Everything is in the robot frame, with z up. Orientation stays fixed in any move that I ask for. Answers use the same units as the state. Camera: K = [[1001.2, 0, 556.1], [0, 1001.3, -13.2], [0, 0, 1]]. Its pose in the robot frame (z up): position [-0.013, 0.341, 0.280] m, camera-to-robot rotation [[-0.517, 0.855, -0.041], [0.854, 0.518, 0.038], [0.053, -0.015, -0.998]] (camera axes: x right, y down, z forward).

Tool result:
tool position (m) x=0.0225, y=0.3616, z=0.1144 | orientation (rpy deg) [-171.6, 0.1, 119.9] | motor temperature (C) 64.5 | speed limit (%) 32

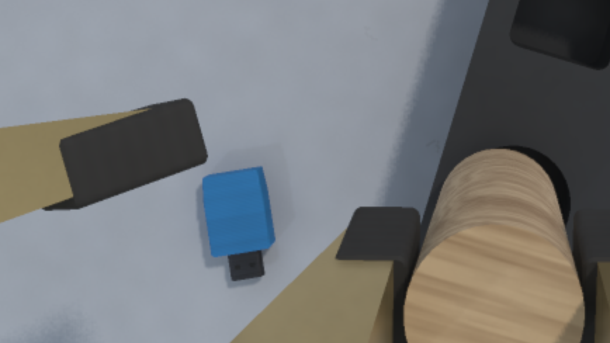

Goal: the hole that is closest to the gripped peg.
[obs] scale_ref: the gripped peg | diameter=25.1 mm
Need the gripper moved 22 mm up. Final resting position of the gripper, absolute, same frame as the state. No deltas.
x=0.0225, y=0.3616, z=0.1364
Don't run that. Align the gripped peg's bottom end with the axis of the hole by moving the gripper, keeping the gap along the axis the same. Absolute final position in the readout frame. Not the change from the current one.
x=0.0212, y=0.3646, z=0.1144
